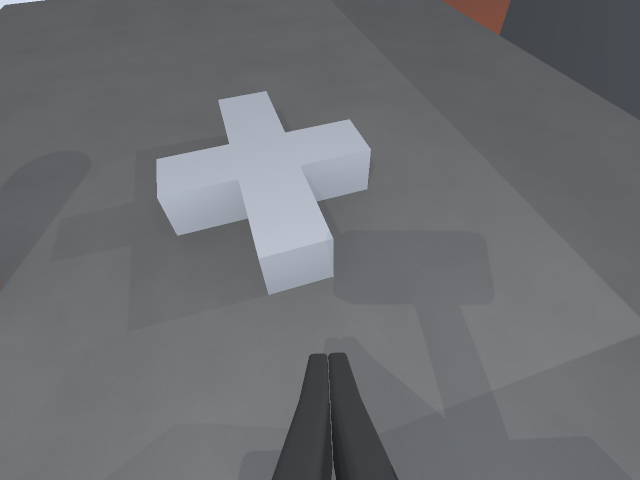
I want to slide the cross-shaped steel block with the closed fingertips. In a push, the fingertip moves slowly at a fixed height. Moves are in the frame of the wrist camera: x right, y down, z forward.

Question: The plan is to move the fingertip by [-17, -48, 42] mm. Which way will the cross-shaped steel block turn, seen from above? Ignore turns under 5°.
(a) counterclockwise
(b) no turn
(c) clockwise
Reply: b

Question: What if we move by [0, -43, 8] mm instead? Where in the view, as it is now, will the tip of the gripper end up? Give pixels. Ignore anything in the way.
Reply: [328, 250]

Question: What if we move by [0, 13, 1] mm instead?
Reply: [329, 423]
